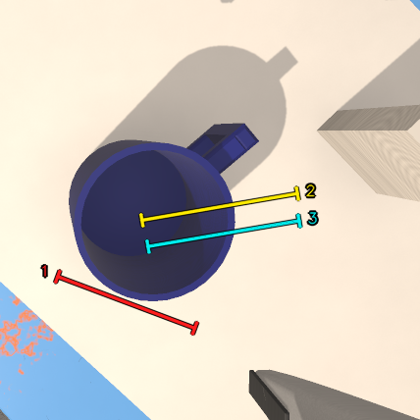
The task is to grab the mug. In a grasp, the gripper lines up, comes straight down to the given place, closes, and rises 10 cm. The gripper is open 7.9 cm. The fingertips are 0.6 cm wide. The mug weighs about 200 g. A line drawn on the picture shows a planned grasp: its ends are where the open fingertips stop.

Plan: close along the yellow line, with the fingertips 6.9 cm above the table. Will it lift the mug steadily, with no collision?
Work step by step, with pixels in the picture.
Open fingertips: (141, 220) and (297, 193)
Way in: clear.
The fingers overlap it by 1.3 cm from their tips.
Width at the pads: 0.3 cm
Once gripped, the pads press on it head-on.
Weight: about 200 g
Center of mass: (146, 202), 3.2 cm horizontally from the middle of where it's gripped
The pads can hold that.
Answer: Yes
